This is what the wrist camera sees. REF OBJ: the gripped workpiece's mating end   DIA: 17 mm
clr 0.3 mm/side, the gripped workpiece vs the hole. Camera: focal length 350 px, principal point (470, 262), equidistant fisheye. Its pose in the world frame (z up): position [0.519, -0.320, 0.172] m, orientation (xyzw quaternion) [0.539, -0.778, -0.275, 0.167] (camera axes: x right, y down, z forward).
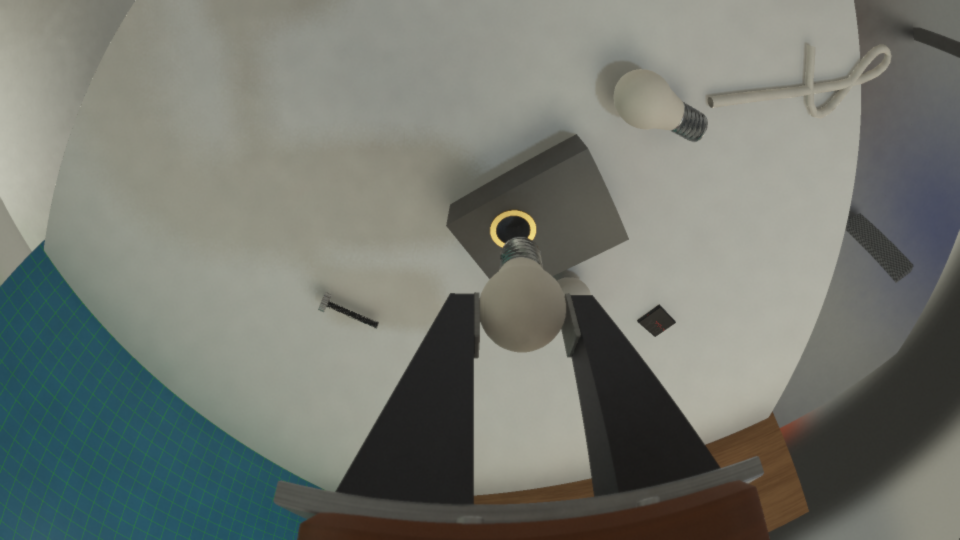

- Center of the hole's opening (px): (513, 230)
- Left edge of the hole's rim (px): (495, 232)
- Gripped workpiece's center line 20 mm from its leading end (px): (521, 281)
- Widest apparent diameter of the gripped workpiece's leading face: 37 px
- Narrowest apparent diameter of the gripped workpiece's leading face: 32 px
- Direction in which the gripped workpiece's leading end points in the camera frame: [0.10, -0.53, 0.84]
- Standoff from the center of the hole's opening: 31.2 mm
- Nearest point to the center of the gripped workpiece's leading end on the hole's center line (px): (517, 269)
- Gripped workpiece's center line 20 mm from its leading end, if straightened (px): (524, 285)
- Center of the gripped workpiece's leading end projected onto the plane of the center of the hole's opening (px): (515, 216)

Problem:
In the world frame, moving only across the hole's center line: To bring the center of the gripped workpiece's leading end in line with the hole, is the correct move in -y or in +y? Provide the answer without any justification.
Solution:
+y

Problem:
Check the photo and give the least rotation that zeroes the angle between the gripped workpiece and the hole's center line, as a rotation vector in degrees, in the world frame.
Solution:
[2, -6, 0]

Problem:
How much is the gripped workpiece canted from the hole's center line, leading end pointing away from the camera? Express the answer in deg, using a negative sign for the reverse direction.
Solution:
+6

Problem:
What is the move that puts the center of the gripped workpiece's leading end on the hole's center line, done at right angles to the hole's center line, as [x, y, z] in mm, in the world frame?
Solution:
[-7.7, 3.5, 0.0]

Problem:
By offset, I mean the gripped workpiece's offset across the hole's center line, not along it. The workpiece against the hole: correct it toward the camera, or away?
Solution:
away

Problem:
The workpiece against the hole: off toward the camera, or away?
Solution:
toward the camera

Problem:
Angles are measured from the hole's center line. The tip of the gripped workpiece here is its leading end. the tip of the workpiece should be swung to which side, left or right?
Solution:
left

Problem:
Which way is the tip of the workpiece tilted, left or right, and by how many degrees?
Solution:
Right, 3 degrees

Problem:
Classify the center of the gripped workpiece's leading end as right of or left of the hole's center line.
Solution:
Right

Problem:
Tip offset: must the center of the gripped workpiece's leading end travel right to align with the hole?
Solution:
No
